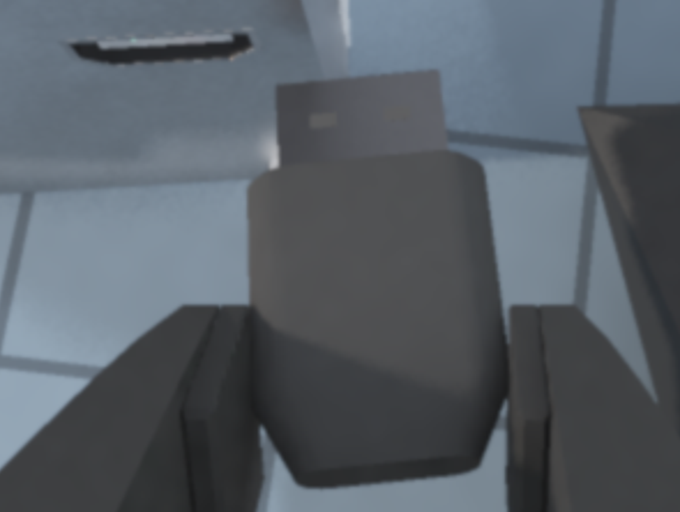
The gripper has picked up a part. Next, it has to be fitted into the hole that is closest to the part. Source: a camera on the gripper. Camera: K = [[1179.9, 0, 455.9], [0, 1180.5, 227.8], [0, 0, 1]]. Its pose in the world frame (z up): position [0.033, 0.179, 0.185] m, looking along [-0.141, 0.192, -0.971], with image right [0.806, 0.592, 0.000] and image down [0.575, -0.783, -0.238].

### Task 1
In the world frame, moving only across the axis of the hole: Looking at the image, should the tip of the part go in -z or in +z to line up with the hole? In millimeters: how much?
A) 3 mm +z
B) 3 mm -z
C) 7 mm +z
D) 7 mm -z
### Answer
A
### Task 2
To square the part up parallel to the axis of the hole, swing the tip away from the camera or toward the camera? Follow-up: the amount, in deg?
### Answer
Toward, 14°
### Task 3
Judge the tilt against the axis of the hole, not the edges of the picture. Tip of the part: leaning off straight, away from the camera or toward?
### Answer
Away
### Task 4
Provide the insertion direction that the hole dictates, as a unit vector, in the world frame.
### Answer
[-0.64, 0.77, 0.00]
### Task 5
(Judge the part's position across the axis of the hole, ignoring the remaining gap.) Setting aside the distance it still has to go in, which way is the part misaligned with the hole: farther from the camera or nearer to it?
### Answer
Farther
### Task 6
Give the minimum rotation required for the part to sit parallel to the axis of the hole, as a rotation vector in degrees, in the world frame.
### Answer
[11, 9, -2]
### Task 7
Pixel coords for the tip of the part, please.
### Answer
(359, 89)
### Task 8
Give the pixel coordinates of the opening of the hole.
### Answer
(165, 50)
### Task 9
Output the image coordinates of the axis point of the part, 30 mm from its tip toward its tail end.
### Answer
(384, 420)
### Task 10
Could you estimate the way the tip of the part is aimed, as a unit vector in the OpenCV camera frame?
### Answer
[-0.10, -0.88, 0.46]
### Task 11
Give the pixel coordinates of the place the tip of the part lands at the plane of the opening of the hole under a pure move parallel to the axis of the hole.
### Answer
(358, 53)
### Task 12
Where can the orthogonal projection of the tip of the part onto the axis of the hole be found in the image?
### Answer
(165, 87)
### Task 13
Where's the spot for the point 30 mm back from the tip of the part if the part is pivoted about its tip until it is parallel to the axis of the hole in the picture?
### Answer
(376, 439)
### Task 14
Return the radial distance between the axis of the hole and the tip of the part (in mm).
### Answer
16 mm
